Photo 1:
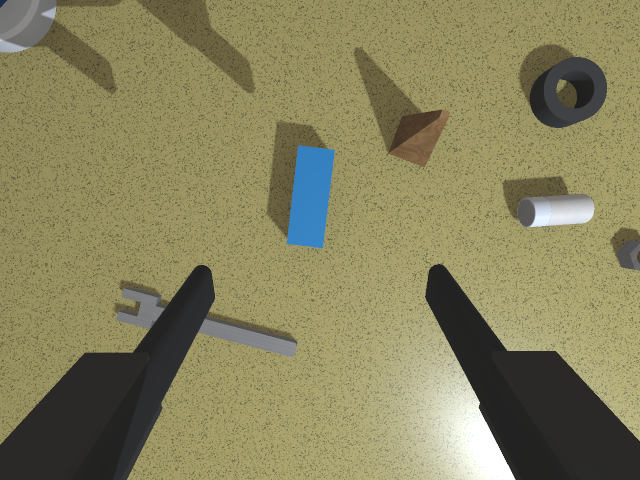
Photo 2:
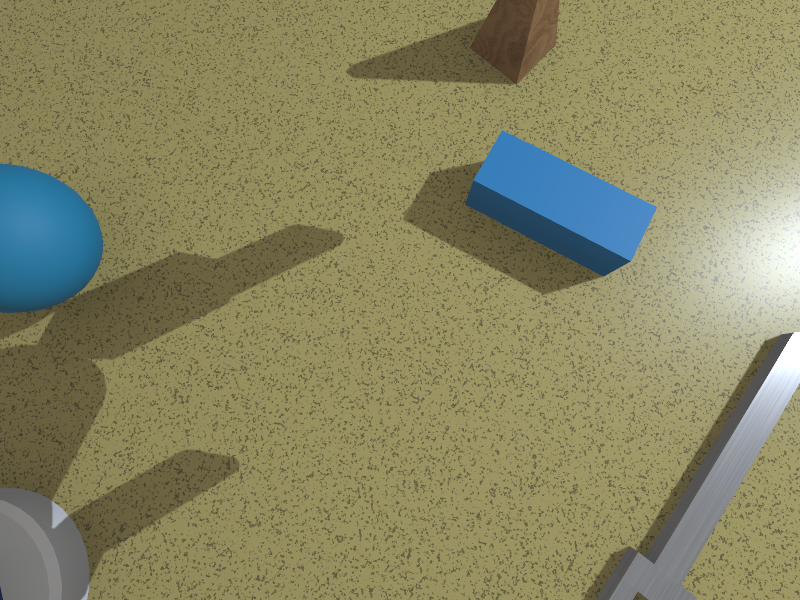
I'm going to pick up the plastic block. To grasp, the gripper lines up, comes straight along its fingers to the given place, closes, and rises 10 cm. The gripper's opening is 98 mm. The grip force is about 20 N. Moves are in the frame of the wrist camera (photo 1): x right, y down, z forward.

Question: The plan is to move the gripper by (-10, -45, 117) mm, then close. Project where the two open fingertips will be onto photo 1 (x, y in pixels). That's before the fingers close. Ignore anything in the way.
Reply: (247, 209) and (367, 209)

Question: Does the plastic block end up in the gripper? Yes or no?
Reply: No

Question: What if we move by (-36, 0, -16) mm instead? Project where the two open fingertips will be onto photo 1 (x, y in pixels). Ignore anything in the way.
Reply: (115, 288) and (352, 288)

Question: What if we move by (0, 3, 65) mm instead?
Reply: (245, 274) and (394, 274)

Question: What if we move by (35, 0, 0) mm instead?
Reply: (289, 282) and (501, 282)

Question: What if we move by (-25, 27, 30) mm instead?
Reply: (186, 325) and (364, 325)
